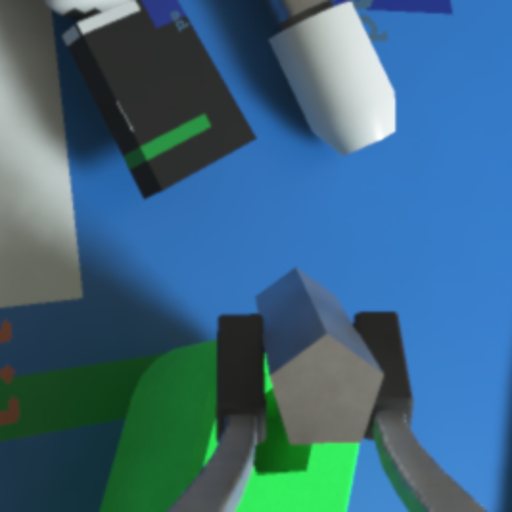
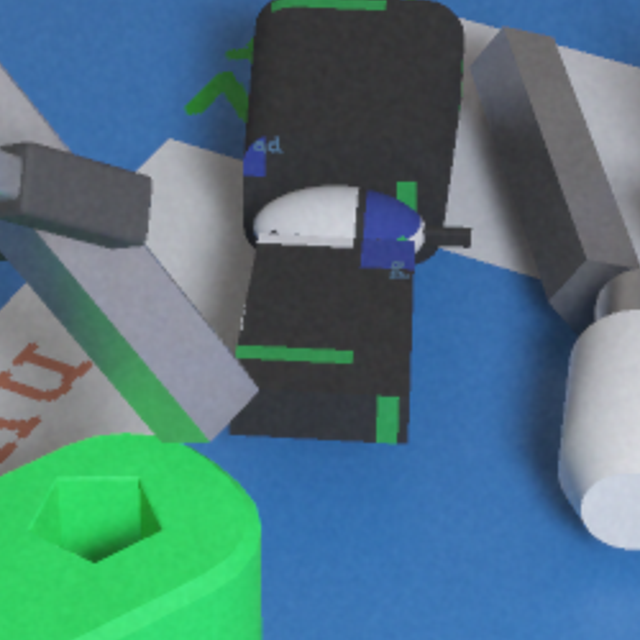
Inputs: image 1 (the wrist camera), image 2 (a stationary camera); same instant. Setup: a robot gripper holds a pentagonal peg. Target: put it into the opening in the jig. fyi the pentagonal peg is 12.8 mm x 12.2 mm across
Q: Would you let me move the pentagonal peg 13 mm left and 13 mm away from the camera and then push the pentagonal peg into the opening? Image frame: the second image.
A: Not yet. That move goes the wrong way. Swing the pentagonal peg's back end 33 degrees right and 5 degrees towards the camera, pivoting on its tip. Move the pentagonal peg 13 mm left and 13 mm towards the camera. Then guide it straight in.

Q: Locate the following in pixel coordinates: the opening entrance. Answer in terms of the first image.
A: (279, 431)

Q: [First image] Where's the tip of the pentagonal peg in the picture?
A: (295, 309)

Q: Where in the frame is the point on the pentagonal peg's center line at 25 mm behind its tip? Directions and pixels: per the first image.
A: (306, 339)

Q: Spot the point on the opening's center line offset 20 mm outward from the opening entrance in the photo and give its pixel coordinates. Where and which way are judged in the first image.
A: (352, 424)

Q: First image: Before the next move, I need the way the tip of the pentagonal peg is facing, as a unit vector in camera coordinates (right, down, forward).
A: [-0.13, 0.03, 0.99]

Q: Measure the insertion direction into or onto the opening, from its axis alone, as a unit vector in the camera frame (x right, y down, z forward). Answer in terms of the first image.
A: [-0.58, 0.29, 0.76]

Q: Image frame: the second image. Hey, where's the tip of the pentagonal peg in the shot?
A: (210, 405)

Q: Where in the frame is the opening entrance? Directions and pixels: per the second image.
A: (96, 514)

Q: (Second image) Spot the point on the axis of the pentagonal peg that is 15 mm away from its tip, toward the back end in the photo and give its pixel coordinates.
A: (132, 310)

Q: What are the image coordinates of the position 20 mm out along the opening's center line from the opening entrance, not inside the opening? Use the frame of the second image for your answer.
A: (88, 367)

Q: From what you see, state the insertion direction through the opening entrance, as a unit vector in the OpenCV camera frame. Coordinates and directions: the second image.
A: [0.00, 0.73, 0.69]

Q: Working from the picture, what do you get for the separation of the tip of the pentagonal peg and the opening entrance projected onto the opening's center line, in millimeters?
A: 3

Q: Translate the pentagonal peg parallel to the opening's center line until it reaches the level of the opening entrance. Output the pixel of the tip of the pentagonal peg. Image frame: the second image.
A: (210, 430)

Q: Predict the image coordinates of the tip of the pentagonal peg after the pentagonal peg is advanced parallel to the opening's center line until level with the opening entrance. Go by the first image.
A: (283, 312)

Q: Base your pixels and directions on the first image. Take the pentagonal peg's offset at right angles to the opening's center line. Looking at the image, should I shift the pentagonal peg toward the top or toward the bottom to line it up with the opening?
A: Shift it toward the bottom of the image.

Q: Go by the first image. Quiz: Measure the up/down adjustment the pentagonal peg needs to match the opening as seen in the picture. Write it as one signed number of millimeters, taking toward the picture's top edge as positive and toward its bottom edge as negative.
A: -18 mm
